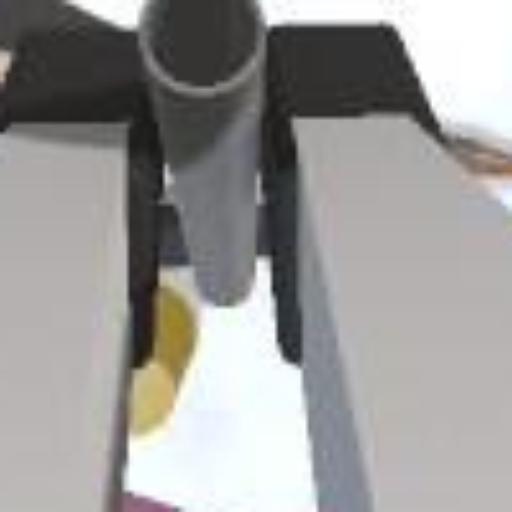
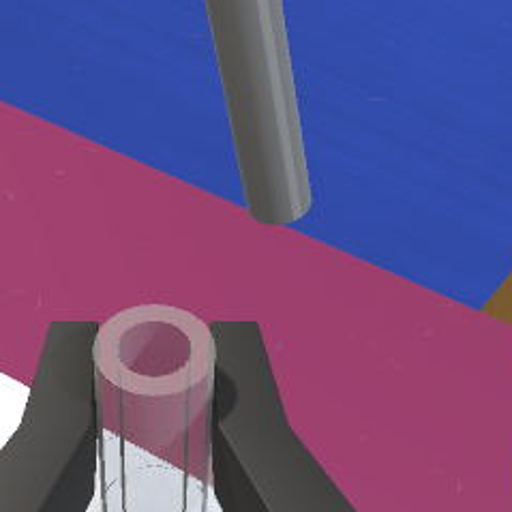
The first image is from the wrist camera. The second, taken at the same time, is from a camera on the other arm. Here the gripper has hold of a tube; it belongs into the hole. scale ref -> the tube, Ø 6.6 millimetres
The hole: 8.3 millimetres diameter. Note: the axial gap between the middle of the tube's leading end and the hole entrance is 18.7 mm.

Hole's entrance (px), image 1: [198, 155]
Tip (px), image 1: [224, 278]
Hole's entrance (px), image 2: [154, 348]
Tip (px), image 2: [279, 202]
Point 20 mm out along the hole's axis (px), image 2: [154, 212]
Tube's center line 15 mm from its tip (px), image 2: [258, 85]
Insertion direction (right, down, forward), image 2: [0.00, 0.75, 0.66]
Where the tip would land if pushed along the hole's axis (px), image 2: [266, 328]
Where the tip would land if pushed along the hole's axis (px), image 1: [223, 262]
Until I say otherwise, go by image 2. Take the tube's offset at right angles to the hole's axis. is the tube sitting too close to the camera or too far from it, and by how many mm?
too far from the camera, 4.0 mm
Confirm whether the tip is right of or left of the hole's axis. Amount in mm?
12.6 mm right
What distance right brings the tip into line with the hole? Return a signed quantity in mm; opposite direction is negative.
-12.6
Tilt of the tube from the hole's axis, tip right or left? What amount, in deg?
11.7° right
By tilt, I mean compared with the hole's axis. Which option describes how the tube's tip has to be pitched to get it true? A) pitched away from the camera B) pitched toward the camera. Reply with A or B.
B
